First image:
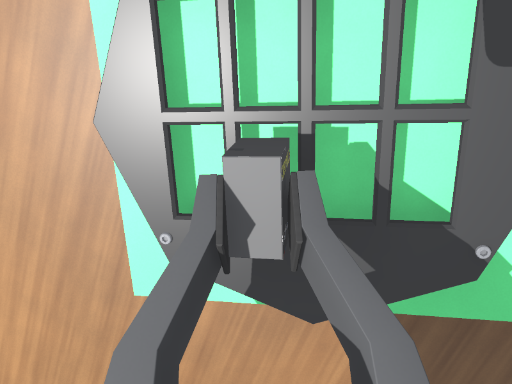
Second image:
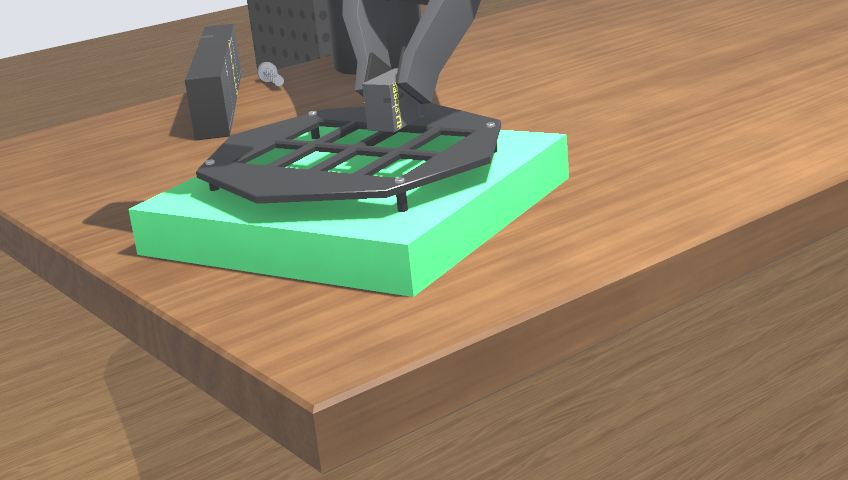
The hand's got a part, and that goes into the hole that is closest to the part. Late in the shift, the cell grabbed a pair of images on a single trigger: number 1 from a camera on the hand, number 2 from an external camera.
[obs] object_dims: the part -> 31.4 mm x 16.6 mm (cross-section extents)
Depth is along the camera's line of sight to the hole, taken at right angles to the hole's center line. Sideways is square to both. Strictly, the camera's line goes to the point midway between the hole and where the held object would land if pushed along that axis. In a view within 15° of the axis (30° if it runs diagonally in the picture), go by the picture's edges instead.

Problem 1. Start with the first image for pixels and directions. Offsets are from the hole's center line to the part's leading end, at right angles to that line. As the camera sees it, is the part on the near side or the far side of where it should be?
the far side
